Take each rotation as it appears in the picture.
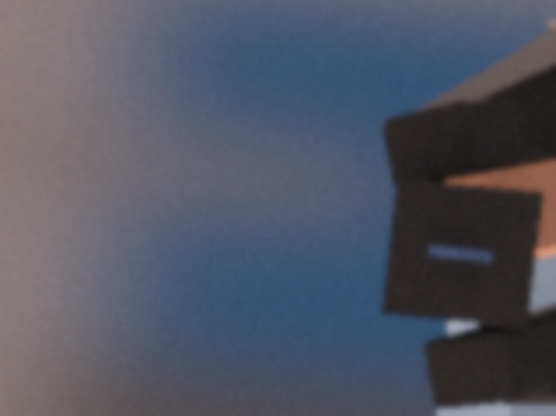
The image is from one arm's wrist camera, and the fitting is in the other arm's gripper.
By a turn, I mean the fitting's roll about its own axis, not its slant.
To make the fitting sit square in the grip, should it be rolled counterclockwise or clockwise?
counterclockwise
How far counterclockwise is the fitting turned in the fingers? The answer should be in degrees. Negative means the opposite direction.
-17
